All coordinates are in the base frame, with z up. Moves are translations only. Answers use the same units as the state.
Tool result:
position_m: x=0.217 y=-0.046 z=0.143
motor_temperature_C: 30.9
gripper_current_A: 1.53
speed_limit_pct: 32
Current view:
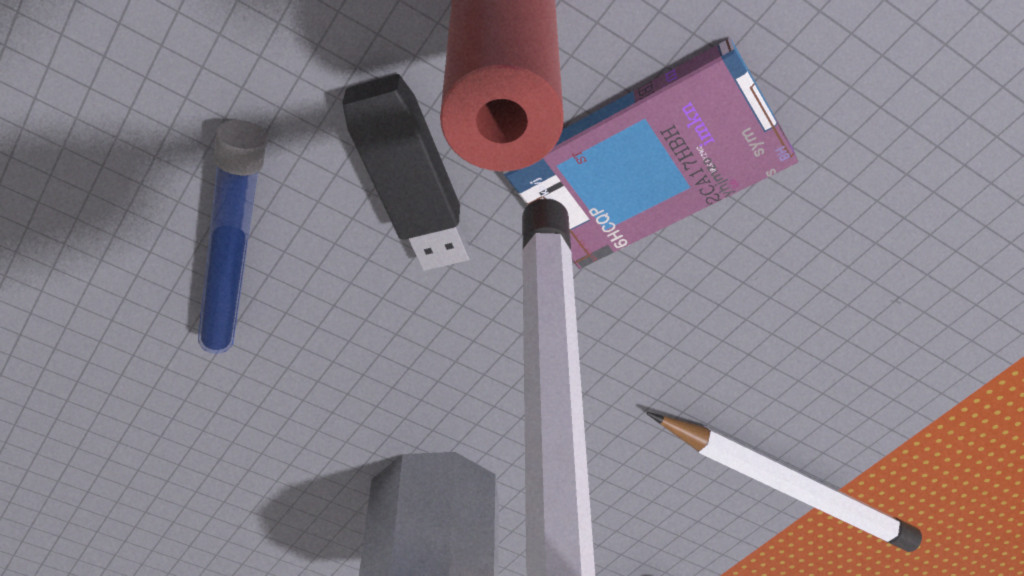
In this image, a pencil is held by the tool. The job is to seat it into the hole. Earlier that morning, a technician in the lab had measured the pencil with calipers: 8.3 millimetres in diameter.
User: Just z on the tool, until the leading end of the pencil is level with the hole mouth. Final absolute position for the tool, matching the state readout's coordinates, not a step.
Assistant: x=0.217 y=-0.046 z=0.141
